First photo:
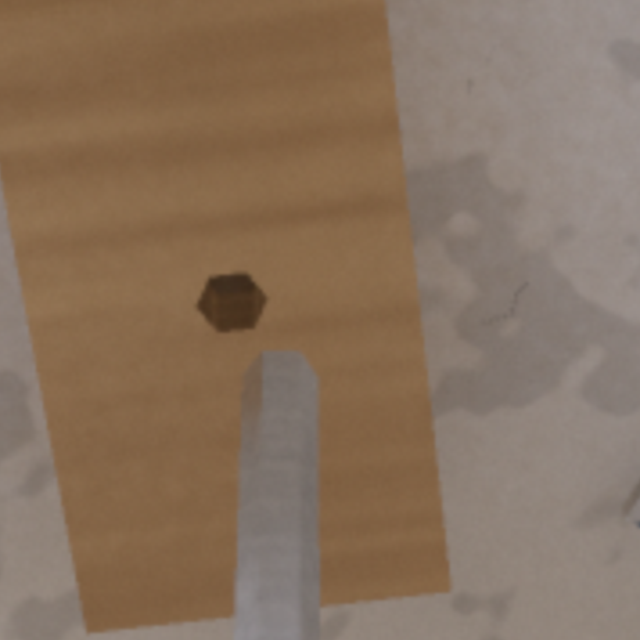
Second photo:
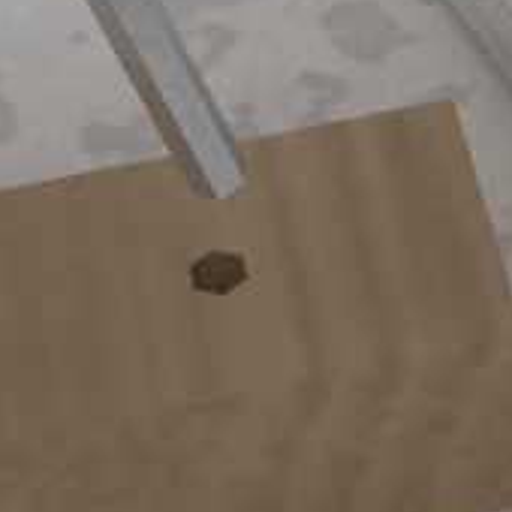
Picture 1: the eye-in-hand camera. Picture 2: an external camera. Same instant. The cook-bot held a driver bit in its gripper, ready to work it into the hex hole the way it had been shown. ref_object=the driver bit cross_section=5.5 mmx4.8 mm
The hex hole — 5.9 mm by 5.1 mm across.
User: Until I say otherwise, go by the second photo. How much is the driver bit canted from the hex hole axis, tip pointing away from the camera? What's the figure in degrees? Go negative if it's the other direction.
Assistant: -3

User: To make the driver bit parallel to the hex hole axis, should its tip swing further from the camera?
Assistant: yes

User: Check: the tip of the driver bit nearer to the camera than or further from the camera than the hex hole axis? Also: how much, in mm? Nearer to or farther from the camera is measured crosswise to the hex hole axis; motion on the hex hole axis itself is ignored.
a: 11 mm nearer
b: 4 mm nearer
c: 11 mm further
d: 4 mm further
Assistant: b

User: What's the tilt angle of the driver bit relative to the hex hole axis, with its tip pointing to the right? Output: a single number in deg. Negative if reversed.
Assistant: 13

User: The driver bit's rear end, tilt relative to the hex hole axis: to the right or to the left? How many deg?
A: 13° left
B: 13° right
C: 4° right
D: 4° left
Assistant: A

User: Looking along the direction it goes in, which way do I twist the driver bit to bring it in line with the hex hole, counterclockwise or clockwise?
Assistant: Twist it 10° counterclockwise.

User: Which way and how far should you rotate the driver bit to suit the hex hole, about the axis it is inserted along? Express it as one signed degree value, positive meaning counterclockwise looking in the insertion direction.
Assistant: +10°
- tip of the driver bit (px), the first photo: [280, 372]
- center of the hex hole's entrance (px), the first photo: [232, 302]
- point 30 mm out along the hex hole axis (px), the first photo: [234, 510]
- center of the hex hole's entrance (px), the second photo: [218, 272]
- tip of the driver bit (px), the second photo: [221, 180]
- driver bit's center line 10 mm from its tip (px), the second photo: [178, 101]
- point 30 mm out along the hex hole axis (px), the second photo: [166, 36]
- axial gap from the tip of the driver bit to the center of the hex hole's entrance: 16 mm
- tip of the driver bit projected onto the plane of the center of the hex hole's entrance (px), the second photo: [245, 296]
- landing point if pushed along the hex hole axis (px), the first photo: [275, 274]

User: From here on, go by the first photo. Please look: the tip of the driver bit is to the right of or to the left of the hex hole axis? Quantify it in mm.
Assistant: 3 mm right
